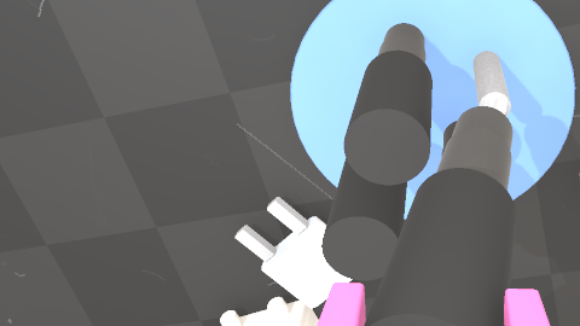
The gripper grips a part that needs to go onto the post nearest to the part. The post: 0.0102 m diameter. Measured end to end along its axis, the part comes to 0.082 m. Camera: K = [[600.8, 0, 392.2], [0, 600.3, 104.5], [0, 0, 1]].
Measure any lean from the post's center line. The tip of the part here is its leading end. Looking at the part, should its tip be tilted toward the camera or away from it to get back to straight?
toward
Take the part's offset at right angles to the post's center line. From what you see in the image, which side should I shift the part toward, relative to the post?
The right
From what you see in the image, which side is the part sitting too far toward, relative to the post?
The left
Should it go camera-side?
No.
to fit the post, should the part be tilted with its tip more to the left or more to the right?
left
